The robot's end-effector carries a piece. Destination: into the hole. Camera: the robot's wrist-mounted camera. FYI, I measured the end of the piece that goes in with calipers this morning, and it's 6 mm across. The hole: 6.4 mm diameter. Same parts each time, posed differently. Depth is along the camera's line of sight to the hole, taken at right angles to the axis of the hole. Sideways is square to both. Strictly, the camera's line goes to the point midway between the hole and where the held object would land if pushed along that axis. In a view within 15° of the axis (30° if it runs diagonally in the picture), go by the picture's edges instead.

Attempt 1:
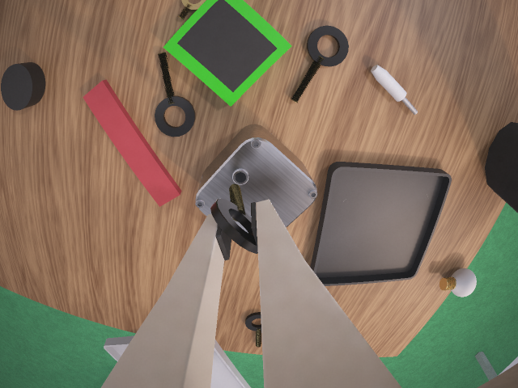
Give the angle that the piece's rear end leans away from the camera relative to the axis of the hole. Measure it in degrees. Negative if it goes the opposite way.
-5
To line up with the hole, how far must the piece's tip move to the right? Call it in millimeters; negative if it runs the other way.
3
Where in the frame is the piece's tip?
(234, 188)
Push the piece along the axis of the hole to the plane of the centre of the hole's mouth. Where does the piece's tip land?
(235, 179)
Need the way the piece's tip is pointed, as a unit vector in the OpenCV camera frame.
[-0.13, -0.35, 0.93]

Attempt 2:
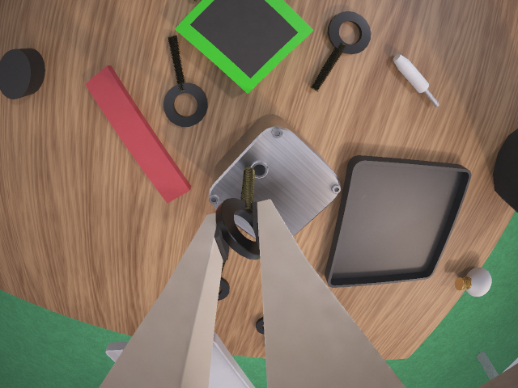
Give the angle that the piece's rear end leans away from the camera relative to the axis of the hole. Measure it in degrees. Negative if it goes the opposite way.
9
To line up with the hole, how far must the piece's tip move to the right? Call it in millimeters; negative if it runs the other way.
5
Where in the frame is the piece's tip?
(249, 171)
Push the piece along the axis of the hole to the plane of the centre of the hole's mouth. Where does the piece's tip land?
(249, 171)
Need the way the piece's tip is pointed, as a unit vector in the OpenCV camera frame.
[0.01, -0.58, 0.81]

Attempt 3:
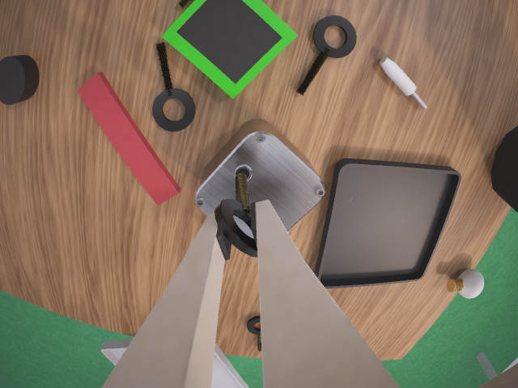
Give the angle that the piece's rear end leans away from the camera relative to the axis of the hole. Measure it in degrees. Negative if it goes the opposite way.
4
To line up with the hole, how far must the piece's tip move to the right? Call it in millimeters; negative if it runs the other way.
1
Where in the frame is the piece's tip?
(241, 177)
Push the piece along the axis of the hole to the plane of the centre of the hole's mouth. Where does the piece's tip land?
(241, 175)
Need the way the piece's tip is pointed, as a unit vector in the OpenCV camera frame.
[-0.08, -0.50, 0.86]

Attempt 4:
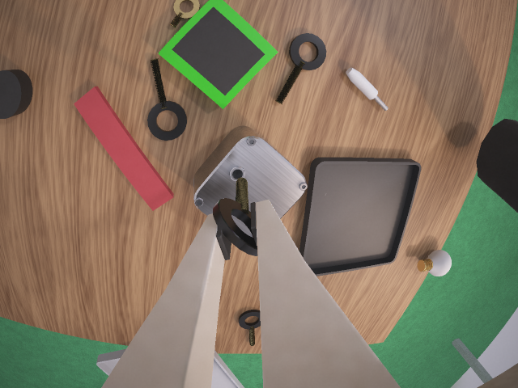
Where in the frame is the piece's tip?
(241, 182)
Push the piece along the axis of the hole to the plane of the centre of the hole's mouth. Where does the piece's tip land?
(235, 168)
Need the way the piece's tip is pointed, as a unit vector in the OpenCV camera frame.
[-0.06, -0.44, 0.90]
